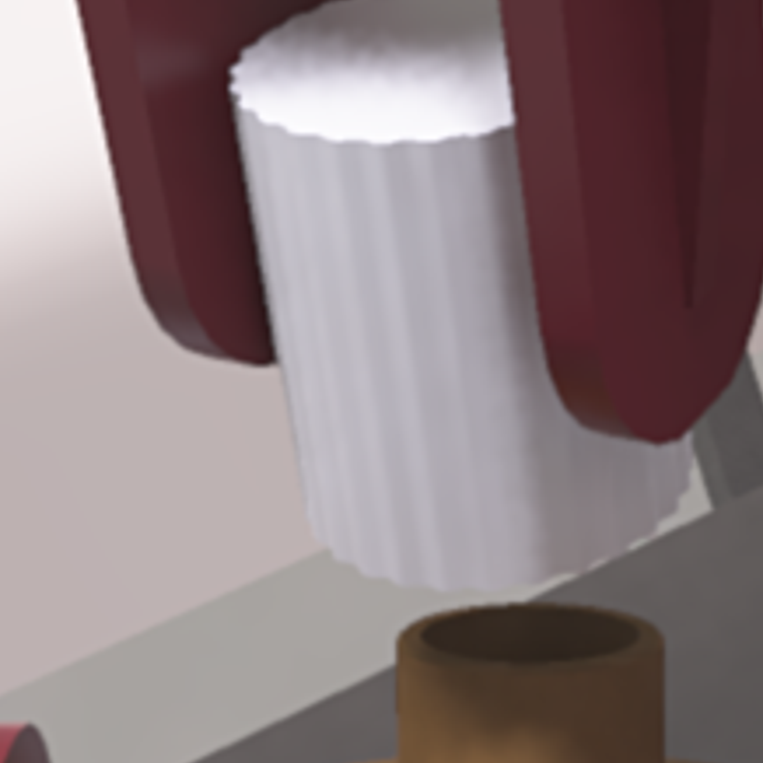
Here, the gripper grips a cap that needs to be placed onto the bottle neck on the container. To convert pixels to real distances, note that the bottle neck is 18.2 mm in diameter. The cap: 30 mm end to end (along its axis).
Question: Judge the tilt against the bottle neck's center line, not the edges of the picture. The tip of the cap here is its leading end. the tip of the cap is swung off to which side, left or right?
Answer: right
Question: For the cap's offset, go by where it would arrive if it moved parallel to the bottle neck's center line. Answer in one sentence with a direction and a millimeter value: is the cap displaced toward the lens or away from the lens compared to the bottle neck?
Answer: It is displaced 5.0 mm toward the lens.
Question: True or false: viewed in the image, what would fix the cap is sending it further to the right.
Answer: True
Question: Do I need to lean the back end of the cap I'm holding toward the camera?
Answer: No.
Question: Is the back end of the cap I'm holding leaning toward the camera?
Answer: Yes.
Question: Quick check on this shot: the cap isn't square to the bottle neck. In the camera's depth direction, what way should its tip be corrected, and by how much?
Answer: Toward the camera, 21°
